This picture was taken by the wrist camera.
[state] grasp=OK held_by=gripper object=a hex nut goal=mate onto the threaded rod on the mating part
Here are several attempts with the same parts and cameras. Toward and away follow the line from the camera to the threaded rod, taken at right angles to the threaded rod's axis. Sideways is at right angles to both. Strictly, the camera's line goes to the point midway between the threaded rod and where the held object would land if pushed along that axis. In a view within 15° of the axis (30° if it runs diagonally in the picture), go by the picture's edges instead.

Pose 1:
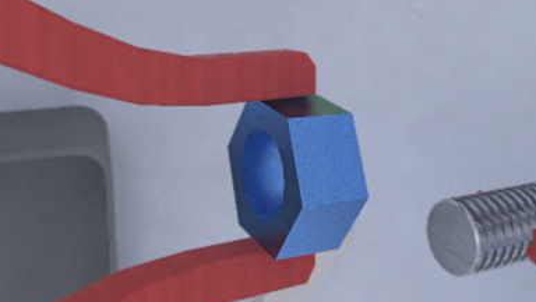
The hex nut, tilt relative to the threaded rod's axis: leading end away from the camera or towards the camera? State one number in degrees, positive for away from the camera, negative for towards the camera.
-2
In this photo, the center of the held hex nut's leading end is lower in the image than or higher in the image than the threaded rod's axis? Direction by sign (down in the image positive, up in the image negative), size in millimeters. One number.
-13.1
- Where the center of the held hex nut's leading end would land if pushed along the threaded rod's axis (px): (444, 149)
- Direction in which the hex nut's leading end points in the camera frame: [0.88, 0.01, 0.47]
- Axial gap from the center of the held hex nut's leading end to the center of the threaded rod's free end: 22.7 mm

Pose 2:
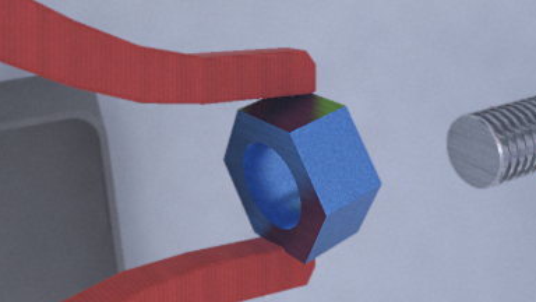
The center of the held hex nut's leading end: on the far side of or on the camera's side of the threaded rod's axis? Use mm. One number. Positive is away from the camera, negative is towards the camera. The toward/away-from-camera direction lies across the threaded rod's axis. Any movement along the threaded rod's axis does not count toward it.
2.0
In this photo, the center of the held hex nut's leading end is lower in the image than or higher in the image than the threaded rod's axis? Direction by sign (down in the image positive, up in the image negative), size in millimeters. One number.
-5.2
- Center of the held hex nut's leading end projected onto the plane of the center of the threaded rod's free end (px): (452, 122)
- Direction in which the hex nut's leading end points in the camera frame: [0.78, -0.25, 0.58]
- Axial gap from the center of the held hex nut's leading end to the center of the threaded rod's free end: 25.7 mm

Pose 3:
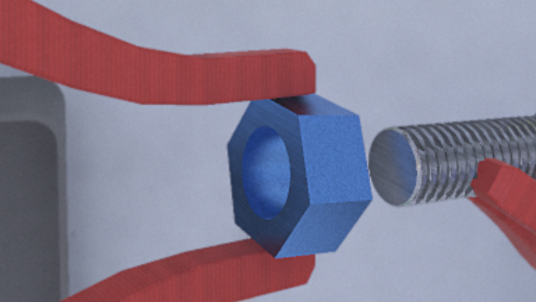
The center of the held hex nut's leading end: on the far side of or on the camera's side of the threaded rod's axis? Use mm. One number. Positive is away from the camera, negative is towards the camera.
1.6
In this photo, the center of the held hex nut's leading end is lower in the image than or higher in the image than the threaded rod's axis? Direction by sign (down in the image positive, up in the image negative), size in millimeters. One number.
-0.7
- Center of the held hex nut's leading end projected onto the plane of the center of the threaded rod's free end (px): (384, 163)
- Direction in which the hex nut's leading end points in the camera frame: [0.85, 0.09, 0.52]
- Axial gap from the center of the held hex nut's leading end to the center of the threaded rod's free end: 10.7 mm

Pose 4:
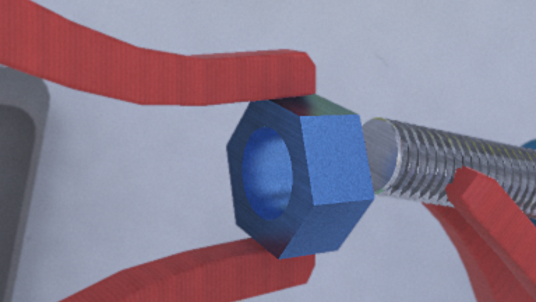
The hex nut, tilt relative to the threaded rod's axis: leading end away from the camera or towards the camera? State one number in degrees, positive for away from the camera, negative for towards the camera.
0
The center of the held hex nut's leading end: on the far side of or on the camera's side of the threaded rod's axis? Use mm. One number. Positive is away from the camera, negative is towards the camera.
-2.1
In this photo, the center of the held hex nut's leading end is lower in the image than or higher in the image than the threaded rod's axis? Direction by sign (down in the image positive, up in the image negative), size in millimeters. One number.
3.0
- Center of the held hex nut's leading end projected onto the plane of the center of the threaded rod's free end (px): (379, 177)
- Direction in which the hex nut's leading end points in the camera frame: [0.83, 0.07, 0.55]
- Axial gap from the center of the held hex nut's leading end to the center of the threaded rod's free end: 10.1 mm

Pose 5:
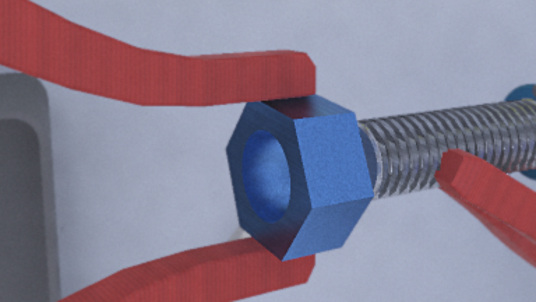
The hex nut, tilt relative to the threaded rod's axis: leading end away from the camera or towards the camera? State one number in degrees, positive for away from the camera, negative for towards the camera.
0
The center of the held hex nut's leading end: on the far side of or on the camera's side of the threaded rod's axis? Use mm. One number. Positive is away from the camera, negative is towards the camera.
0.0
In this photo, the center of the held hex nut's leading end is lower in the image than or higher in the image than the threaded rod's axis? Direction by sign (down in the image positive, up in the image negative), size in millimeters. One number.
0.0
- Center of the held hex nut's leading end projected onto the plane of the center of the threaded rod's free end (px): (353, 161)
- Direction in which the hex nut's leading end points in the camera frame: [0.85, 0.00, 0.53]
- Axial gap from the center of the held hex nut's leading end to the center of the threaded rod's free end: 4.9 mm

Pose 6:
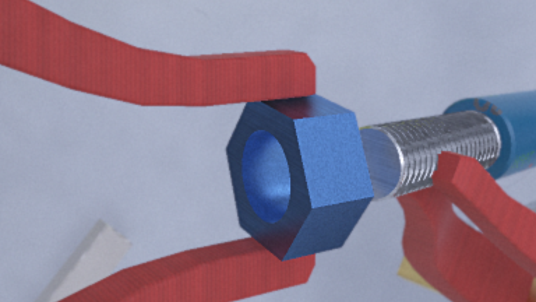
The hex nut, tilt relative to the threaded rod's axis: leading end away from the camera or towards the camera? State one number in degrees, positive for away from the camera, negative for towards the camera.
-20
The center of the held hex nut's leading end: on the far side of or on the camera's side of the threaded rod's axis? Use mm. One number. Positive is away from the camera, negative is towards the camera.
-1.5
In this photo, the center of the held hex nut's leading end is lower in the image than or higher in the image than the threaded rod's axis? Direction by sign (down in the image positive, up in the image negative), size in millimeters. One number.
-1.0
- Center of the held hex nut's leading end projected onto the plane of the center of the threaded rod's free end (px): (376, 155)
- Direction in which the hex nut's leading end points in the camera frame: [0.85, 0.00, 0.53]
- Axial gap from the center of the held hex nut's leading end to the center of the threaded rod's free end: 14.2 mm

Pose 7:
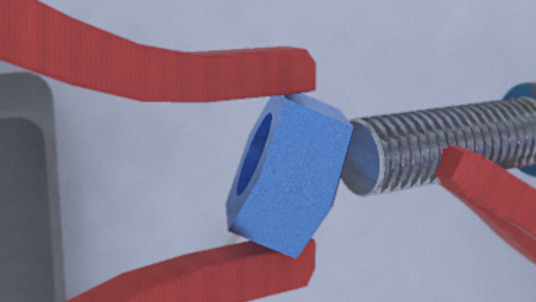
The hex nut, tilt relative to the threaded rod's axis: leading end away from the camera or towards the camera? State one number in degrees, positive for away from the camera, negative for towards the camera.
-19
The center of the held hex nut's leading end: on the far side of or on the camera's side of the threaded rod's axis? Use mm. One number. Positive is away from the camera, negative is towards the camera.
-2.4
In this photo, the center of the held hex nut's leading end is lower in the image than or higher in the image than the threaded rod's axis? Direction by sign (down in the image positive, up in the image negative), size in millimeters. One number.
2.4
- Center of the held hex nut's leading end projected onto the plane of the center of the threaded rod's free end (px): (369, 172)
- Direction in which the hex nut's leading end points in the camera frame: [0.91, 0.40, 0.09]
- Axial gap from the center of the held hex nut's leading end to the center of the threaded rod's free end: 8.8 mm

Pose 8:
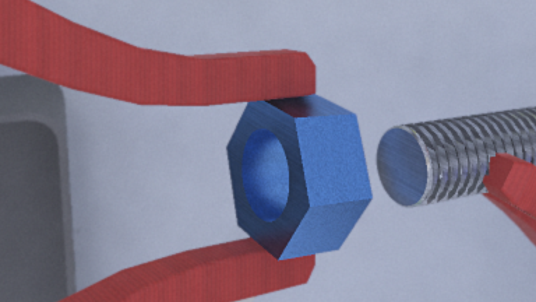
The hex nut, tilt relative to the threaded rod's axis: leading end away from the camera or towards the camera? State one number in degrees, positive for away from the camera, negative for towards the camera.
0
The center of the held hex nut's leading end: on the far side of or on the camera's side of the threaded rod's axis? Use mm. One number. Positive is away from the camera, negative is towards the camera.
5.0
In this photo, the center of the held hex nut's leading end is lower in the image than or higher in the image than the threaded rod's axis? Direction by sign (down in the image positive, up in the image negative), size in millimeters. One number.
-1.5
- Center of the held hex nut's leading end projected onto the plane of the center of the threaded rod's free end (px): (376, 159)
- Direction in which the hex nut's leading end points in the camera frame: [0.85, 0.04, 0.52]
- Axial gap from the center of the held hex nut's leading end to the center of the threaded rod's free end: 9.4 mm
